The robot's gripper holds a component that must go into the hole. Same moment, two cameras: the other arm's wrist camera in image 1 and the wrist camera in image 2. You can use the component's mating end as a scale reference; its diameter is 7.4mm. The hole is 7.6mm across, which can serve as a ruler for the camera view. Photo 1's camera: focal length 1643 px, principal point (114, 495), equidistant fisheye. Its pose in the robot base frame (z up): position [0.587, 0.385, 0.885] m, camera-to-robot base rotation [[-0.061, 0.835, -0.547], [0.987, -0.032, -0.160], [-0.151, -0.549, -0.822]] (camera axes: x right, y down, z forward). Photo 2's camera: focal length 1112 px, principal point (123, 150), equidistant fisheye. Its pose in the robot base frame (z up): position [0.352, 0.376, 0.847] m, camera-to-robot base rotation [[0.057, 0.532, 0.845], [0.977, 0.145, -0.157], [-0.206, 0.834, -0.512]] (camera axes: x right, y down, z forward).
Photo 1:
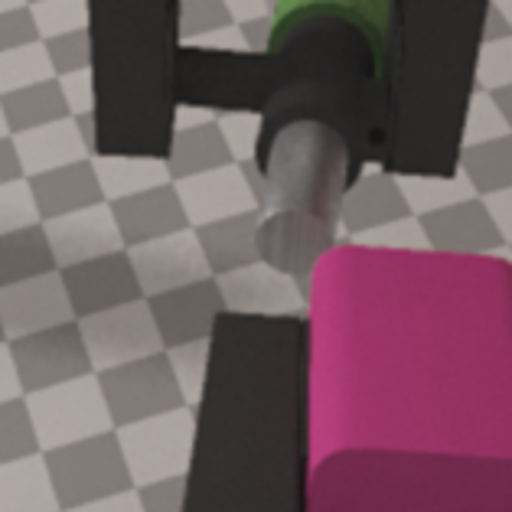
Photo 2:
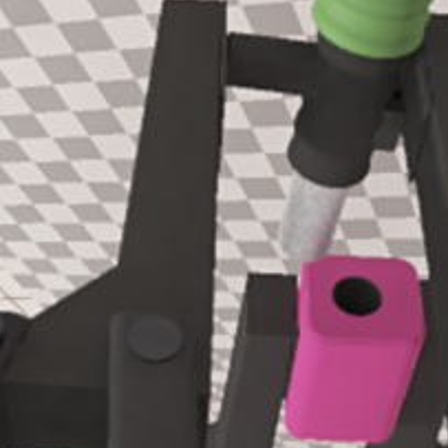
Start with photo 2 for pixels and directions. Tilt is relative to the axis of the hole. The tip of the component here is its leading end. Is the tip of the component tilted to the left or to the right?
The tip is tilted to the left.
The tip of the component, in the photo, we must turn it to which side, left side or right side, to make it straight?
right
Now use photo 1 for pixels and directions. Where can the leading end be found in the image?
(293, 242)
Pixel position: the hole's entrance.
(400, 326)
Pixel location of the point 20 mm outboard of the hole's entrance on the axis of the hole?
(391, 201)
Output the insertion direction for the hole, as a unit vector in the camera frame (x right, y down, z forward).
[-0.10, 0.67, -0.74]
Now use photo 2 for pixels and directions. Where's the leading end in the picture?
(303, 242)
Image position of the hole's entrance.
(357, 296)
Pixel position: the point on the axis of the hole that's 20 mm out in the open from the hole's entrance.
(379, 199)
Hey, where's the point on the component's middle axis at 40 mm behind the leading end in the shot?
(371, 6)
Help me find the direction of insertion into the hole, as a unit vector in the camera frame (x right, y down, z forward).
[0.00, 0.73, 0.69]
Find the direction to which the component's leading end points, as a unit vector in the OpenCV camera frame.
[-0.08, 0.72, 0.69]
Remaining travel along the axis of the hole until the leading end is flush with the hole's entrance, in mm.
11 mm
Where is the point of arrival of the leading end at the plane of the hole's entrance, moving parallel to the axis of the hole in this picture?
(294, 294)
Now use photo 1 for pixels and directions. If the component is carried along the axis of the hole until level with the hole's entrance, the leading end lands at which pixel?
(292, 315)
